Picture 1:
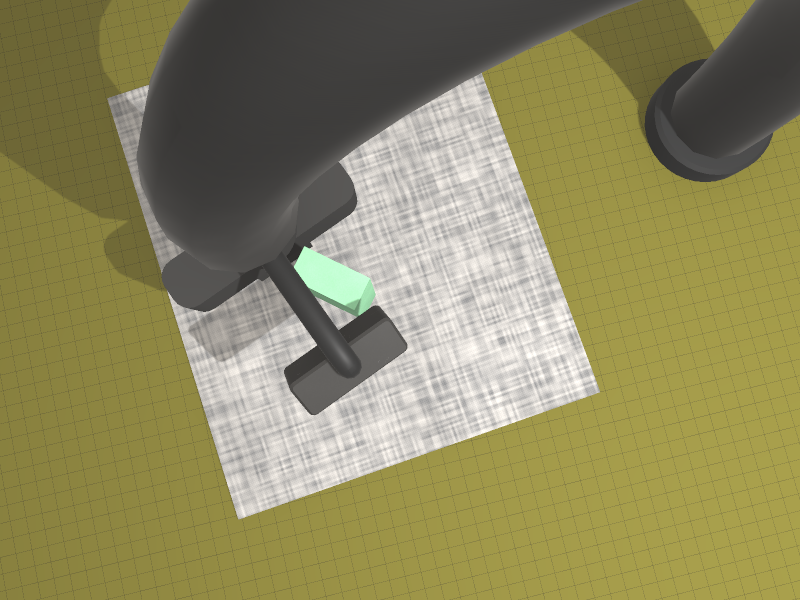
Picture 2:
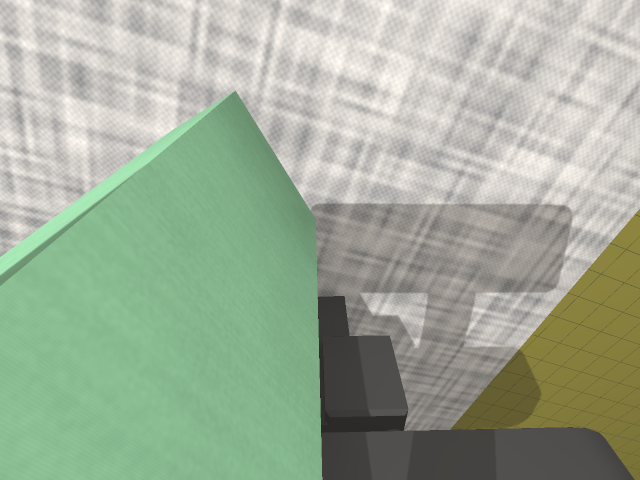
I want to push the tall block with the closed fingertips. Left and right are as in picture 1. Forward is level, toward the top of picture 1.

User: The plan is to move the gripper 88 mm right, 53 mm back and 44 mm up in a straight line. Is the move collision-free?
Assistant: No
